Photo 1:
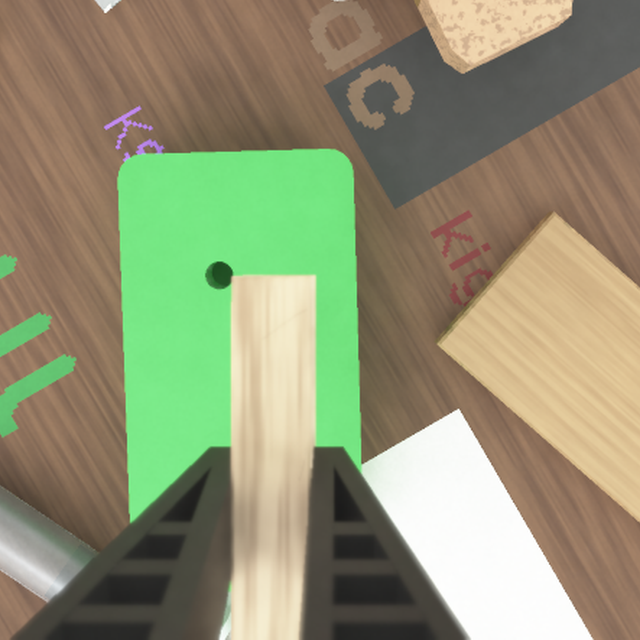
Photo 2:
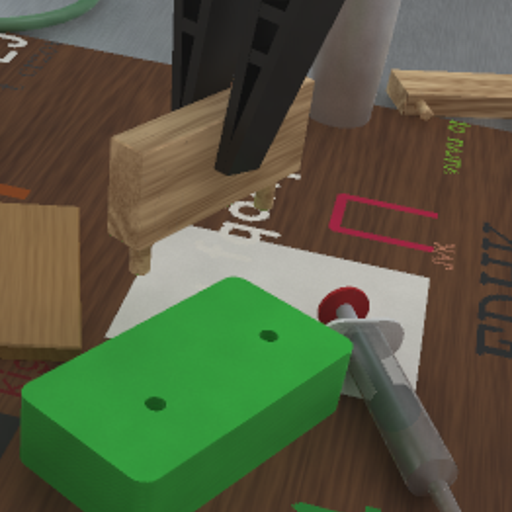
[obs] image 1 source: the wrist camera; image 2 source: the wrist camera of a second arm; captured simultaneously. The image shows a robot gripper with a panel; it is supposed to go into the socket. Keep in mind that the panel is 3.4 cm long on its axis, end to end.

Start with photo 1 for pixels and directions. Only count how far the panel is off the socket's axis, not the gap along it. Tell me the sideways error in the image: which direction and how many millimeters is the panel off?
Right, 13.1 mm

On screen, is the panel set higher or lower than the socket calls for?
lower

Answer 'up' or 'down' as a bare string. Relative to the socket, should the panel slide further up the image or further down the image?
up

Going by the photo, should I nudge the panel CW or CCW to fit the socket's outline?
Nudge it 2° CCW.

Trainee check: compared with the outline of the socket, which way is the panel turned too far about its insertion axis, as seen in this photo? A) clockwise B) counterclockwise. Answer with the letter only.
A

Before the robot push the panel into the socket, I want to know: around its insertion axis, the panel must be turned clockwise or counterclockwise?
Counterclockwise

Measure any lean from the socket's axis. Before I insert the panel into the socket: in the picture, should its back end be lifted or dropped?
Dropped
